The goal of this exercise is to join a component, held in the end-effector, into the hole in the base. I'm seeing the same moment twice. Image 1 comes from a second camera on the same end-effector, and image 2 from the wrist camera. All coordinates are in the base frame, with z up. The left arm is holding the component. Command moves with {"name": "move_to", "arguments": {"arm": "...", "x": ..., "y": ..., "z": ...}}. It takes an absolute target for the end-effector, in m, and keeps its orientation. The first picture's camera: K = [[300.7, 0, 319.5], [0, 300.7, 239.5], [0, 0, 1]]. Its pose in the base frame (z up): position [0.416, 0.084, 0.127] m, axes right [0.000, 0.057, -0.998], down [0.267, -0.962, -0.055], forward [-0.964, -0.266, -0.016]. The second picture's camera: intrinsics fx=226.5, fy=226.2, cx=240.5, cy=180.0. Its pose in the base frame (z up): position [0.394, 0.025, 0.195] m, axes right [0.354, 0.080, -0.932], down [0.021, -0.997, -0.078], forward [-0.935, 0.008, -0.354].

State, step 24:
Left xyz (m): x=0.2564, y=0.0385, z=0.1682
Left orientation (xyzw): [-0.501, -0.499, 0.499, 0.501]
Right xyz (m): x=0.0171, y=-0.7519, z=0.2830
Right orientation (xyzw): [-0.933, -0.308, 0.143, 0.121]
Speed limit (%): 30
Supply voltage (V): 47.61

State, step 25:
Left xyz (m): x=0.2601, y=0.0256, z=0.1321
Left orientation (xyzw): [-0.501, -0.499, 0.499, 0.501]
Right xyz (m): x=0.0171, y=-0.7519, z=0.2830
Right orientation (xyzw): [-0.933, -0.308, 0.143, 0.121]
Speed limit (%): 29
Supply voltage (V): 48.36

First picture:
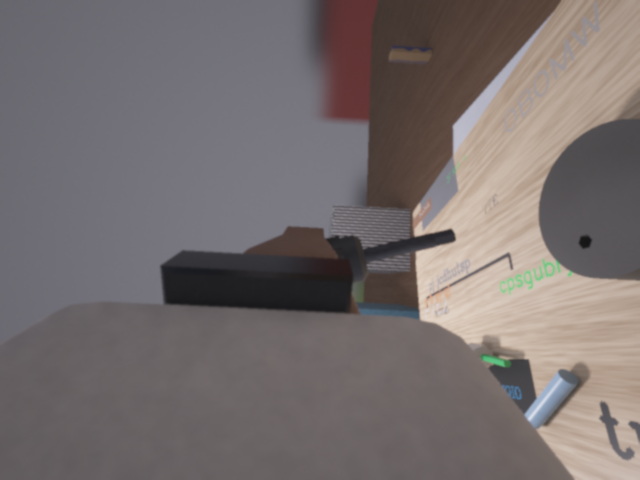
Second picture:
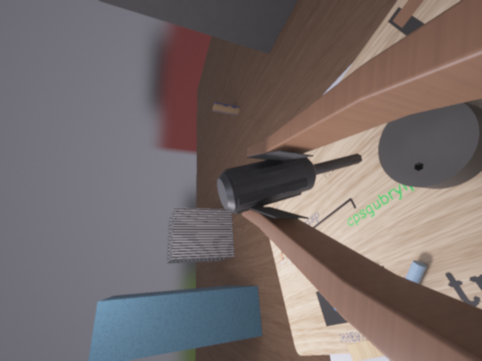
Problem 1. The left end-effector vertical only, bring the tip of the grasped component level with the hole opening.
{"name": "move_to", "arguments": {"arm": "left", "x": 0.2601, "y": 0.0256, "z": 0.0650}}
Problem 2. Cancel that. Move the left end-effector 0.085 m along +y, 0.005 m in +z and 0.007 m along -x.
{"name": "move_to", "arguments": {"arm": "left", "x": 0.2531, "y": 0.1106, "z": 0.1371}}
